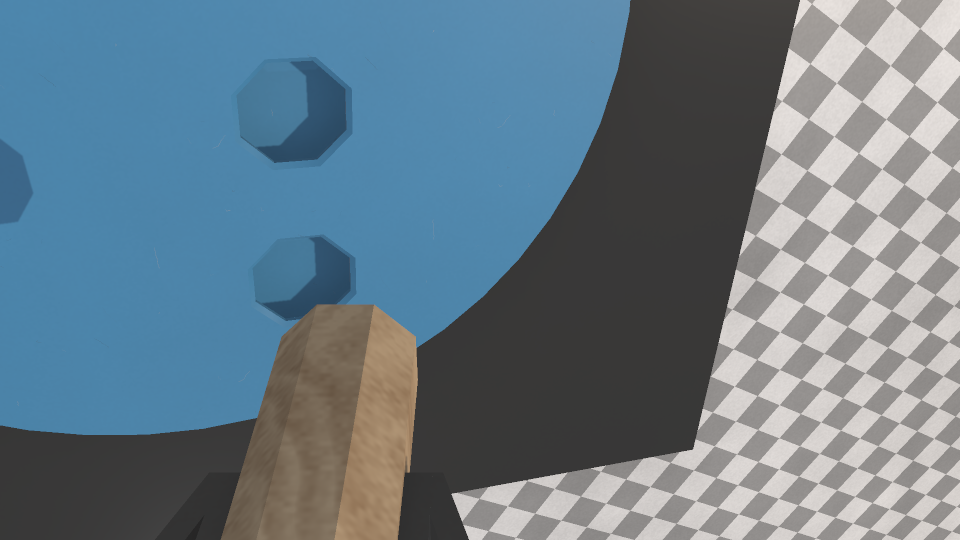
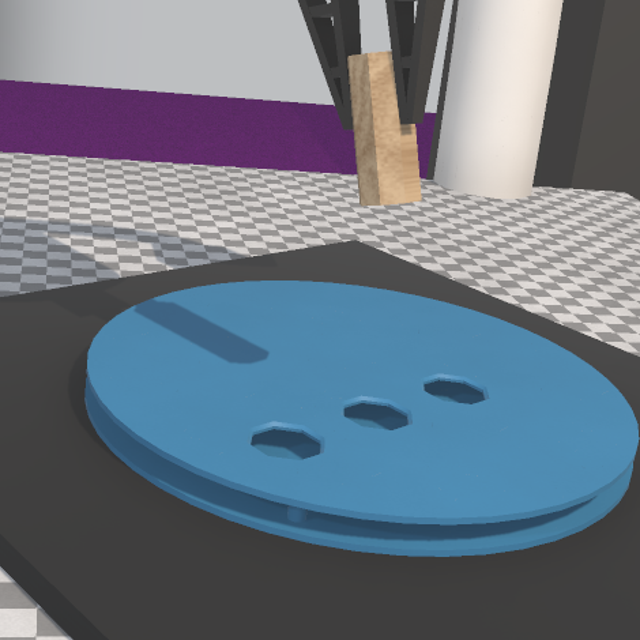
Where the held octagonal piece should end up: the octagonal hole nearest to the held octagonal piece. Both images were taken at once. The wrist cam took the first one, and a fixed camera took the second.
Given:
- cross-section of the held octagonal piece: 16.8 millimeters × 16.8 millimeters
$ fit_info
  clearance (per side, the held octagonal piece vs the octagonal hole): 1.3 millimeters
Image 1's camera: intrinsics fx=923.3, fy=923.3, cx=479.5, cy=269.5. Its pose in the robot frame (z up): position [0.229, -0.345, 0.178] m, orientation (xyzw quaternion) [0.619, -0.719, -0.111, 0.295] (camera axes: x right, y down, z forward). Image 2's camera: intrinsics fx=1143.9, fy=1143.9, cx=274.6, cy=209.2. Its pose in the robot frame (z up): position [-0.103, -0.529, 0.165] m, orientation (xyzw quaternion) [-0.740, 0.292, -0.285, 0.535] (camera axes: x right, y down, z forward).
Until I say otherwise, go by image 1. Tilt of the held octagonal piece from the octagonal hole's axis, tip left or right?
Right
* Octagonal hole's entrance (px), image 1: (293, 115)
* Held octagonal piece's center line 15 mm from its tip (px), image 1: (335, 440)
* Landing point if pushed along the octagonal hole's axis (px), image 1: (288, 144)

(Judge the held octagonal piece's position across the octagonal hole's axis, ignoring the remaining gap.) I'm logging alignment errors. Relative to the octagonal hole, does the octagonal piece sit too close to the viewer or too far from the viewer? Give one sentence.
It sits too far from the viewer.
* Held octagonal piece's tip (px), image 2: (390, 202)
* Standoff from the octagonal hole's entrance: 66 mm
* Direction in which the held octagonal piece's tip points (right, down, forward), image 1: [0.00, -0.54, 0.84]
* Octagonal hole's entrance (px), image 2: (376, 412)
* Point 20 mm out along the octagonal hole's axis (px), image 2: (385, 350)
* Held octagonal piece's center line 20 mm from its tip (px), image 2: (384, 131)
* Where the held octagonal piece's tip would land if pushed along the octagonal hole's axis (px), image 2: (360, 414)

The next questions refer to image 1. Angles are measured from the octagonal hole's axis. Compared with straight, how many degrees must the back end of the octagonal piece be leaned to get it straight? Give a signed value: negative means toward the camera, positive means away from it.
+3°

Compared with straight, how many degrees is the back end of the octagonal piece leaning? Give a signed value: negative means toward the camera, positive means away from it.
-3°
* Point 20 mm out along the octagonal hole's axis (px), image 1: (309, 162)
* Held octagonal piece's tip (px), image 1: (350, 358)
